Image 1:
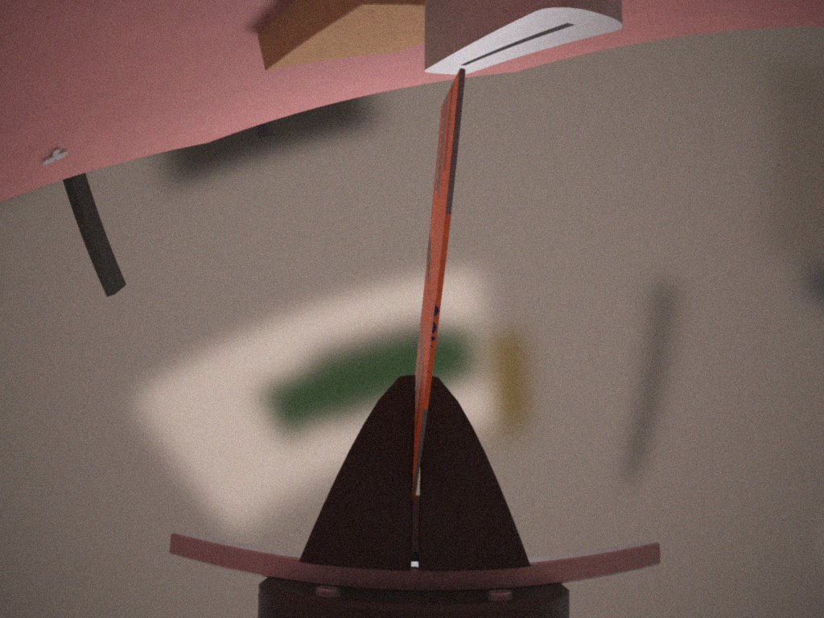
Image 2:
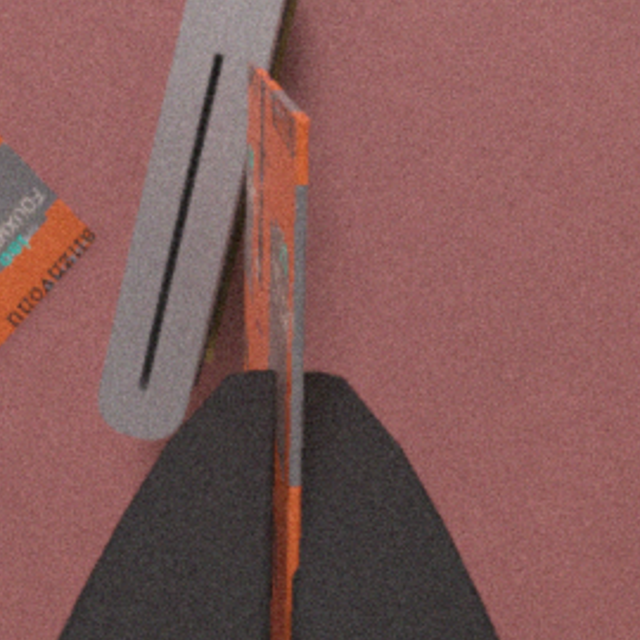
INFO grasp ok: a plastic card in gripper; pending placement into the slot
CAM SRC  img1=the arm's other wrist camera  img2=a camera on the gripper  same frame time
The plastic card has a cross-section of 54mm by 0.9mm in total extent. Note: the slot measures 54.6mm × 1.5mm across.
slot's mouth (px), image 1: [502, 48]
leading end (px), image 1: [450, 92]
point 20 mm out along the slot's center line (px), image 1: [500, 137]
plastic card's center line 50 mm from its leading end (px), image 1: [427, 312]
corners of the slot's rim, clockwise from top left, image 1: [460, 64], [564, 23], [572, 25], [466, 65]
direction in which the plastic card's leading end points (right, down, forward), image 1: [0.08, -0.92, -0.39]
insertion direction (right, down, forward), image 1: [0.01, -0.90, -0.43]
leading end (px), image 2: [248, 245]
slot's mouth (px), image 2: [179, 225]
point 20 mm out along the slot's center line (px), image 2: [166, 246]
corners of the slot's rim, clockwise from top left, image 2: [213, 57], [223, 60], [148, 386], [138, 384]
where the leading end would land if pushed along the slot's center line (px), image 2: [251, 234]
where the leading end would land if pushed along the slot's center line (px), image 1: [450, 44]
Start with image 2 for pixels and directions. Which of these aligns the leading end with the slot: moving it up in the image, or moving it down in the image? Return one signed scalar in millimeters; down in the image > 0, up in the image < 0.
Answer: -1.3
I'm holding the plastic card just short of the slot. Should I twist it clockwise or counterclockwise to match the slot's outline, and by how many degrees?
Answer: Clockwise, 13 degrees.
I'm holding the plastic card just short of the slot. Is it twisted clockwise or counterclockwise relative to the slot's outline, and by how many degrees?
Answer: Counterclockwise, 13 degrees.
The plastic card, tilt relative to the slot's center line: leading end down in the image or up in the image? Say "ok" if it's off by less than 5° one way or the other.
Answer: ok
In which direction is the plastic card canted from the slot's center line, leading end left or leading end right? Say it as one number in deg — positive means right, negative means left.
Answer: -4
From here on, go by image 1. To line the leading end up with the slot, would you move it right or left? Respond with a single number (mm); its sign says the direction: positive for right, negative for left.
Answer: 10.9
